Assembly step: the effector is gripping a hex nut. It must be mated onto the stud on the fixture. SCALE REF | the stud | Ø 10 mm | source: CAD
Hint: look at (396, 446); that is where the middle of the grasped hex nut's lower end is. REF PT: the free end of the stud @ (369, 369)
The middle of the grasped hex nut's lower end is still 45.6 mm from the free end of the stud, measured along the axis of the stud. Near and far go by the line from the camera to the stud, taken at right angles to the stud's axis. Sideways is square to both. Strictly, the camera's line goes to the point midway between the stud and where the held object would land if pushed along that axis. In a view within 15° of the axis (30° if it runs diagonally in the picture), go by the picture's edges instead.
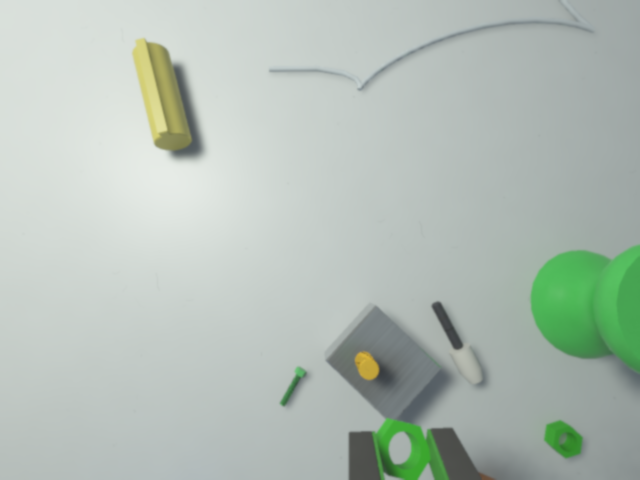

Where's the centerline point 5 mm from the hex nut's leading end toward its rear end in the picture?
(401, 448)
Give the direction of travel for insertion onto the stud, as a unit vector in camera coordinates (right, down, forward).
[-0.01, 0.12, 0.99]
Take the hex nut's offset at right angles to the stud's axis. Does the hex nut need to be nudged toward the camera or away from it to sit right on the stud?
Toward it
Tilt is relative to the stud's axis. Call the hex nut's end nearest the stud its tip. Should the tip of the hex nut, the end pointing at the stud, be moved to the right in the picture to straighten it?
Yes
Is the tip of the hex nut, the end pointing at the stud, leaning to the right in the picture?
No
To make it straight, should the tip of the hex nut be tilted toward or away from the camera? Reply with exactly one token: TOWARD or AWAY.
TOWARD
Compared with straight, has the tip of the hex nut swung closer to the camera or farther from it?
farther
